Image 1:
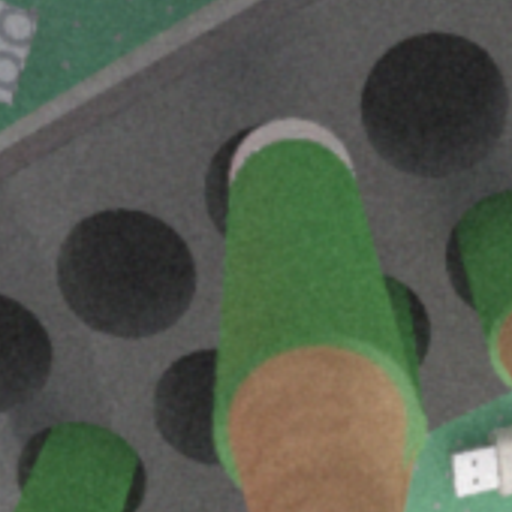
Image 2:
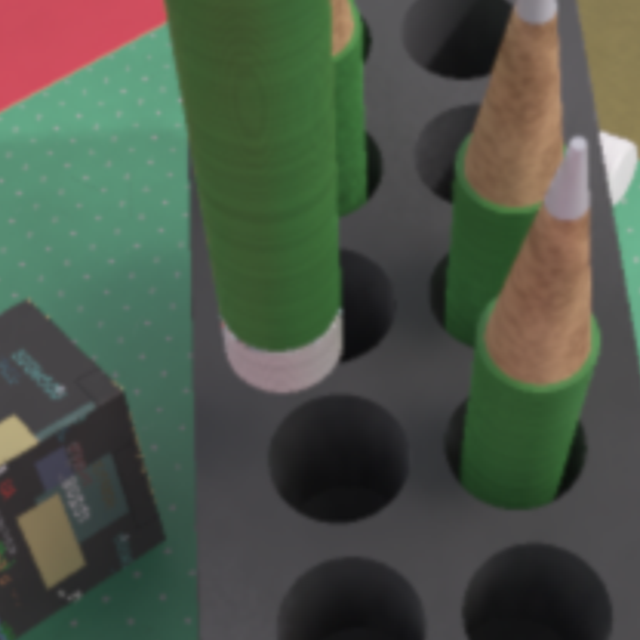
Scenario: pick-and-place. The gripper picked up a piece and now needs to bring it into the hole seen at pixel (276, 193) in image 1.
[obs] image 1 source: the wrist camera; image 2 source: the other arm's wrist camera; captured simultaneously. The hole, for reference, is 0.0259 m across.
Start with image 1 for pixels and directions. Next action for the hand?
Tilt the piece's rear end 4° left, pivoting on its leading end. Move the piece 11 mm away from the camera. Then push it straight in.
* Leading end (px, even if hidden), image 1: x=291, y=177
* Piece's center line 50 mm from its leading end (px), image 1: x=304, y=302
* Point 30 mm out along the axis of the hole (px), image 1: x=266, y=252
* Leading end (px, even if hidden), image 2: x=284, y=346
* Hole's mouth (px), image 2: x=339, y=457
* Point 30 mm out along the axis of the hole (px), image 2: x=331, y=376
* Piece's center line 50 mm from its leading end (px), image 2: x=260, y=122
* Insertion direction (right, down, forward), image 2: [0.01, 0.37, 0.93]
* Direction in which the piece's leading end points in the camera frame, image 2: [-0.01, 0.42, 0.91]
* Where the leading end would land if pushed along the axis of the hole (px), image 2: x=295, y=417
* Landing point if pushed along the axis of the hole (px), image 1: x=297, y=134
